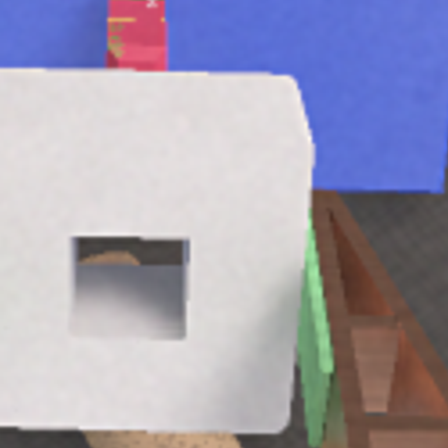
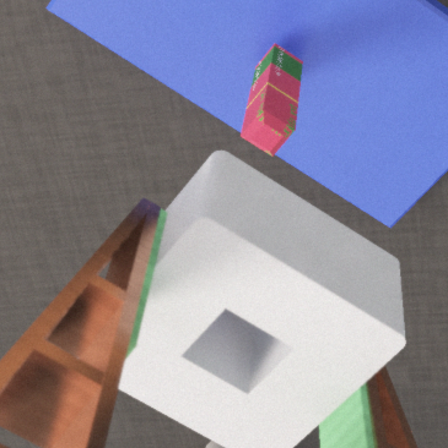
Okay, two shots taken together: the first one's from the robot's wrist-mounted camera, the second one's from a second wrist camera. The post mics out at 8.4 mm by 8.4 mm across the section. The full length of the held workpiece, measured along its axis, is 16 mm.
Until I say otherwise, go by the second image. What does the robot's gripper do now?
It's lined up and straight, so push it straight on.
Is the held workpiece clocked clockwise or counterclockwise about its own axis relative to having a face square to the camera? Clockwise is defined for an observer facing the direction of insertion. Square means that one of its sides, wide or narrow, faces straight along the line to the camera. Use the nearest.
clockwise
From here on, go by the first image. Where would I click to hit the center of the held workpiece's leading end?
(130, 217)
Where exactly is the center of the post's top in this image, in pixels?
(136, 78)
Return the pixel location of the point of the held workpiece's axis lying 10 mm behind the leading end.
(129, 259)
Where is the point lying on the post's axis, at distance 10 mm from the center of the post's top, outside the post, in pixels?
(136, 105)
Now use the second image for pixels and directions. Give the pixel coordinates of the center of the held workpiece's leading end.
(249, 273)
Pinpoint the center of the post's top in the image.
(267, 137)
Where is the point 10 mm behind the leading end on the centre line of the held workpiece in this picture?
(242, 319)
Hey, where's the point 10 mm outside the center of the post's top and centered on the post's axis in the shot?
(262, 165)
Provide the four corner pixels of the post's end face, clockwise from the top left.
(264, 123), (283, 135), (269, 151), (250, 139)
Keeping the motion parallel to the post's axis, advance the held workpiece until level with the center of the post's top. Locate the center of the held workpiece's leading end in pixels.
(270, 136)
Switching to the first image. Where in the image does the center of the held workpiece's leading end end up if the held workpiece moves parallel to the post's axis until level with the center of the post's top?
(132, 82)
